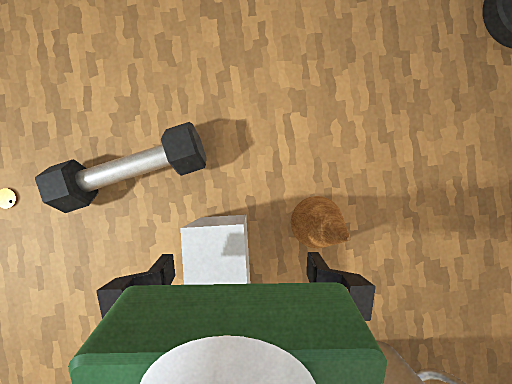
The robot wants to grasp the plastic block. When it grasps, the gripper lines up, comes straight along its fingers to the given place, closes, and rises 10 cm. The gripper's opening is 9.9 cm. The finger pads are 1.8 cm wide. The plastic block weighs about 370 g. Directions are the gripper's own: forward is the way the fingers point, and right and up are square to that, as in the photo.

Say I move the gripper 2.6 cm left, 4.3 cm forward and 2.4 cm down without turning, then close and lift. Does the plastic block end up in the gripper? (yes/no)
yes
